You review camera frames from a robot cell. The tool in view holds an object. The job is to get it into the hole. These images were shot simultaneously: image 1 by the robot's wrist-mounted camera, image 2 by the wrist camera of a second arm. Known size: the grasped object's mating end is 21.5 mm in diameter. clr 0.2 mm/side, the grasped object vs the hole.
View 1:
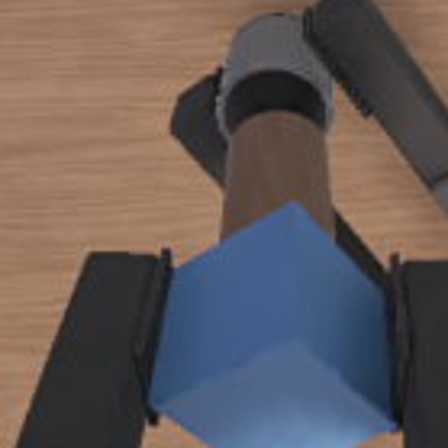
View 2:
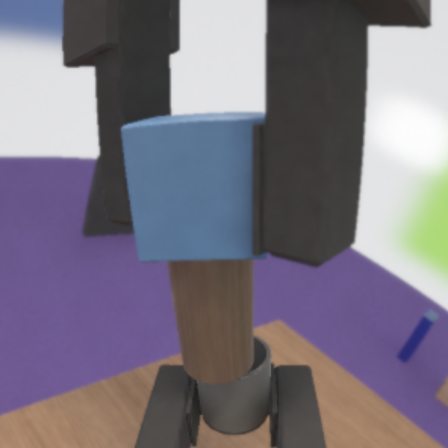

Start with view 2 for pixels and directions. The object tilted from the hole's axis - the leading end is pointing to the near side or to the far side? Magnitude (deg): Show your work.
If it were straight, the object would be seen about 51° from end-on
It's seen about 49° from end-on
Its back end leans 51 - 49 = 2° to the near side, so its leading end points to the far side
Answer: Far side, 2°
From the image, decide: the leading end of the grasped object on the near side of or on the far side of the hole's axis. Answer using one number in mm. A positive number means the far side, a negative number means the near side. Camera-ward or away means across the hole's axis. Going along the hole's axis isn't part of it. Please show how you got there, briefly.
View 2: leading end at (218,358), hole at (232,352)
View 1: leading end at (277,153), hole at (274,115)
Let g be the gap along the axis, d the offset away from view 2's camera, and s the offset to the right in view 2
s ≈ -4.6 mm
In view 2 it looks -1.6 mm out along the axis: 0.79 g + 0.61 d + 0.02 s = -1.6
In view 1 it looks 8.1 mm out along the axis: 0.5 g - 0.6 d - 0.62 s = 8.1
Solving: g = 2.9 mm, d = -6.3 mm
Answer: -6.3
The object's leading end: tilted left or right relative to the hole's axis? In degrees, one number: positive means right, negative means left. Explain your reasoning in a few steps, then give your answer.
Leading end at (218,358)
50 mm back along its center line: (206,193)
If it were straight, that would be at (208,190)
The difference has a component of 1.9 px left
At about 4.32 px/mm, that's 1.9 / 4.32 = 0.4 mm
Its back end leans asin(0.4 / 50) = 0° that way
Answer: 0
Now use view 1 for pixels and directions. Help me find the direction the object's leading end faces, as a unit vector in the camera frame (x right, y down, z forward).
[-0.03, -0.61, 0.79]
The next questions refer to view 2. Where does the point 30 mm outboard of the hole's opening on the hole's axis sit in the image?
(229,266)
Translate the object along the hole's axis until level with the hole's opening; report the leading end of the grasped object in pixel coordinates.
(218,365)
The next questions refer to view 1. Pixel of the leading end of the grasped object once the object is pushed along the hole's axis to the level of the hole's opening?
(278,146)
